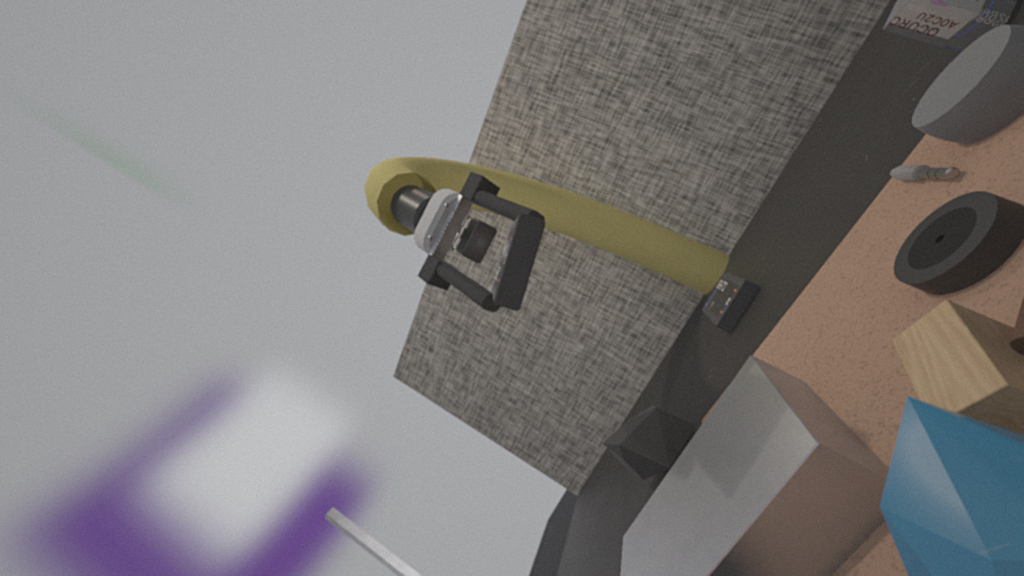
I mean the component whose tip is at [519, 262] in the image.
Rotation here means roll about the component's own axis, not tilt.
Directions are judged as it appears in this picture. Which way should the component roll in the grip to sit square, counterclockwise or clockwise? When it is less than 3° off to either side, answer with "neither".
clockwise

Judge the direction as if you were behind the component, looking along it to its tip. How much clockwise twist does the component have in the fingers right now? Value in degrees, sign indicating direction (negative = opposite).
11
